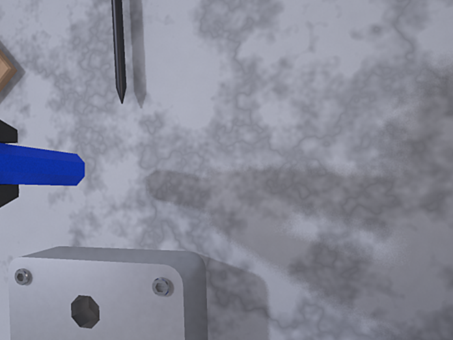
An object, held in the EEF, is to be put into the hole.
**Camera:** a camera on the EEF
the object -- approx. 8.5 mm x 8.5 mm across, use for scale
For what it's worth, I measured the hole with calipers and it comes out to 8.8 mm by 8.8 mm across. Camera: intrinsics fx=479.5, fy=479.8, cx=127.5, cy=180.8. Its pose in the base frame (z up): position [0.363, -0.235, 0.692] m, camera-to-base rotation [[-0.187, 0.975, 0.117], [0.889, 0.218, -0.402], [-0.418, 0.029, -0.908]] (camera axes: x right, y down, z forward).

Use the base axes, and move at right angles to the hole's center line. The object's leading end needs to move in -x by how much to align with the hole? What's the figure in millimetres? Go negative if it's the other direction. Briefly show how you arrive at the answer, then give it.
Move down in the image ≈ 37.5 mm, along [0.88, 0.48, 0.00]
Move away from the camera ≈ 7.7 mm, along [0.48, -0.88, 0.00]
x: 37.5 × 0.88 + 7.7 × 0.48 = 36.7 mm
=> -36.7
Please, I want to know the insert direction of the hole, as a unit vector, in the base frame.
[0.00, 0.00, -1.00]
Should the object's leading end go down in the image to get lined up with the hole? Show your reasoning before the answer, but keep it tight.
Tip at [72, 169], hole at [85, 311]
Gap along the axis ≈ 0.4 mm
Pushed straight in, it lands at [72, 169]
Its miss has a component of 139.9 px up in the image
Scale that way ≈ 3.73 px/mm
Offset = 139.9 / 3.73 = 37.5 mm
=> Yes
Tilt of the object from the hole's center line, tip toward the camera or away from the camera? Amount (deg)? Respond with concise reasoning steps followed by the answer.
Tip at [72, 169]
20 mm back along its center line: [25, 166]
If it were straight, that would be at [26, 170]
The difference has a component of 0.1 px away from the camera
At about 3.61 px/mm, that's 0.1 / 3.61 = 0.0 mm
Its back end leans asin(0.0 / 20) = 0° that way
=> 0 degrees
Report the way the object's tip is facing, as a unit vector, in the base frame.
[0.05, 0.03, -1.00]
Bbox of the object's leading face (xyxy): [60, 155, 84, 184]
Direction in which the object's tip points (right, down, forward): [0.43, 0.02, 0.90]
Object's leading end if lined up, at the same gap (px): [84, 312]
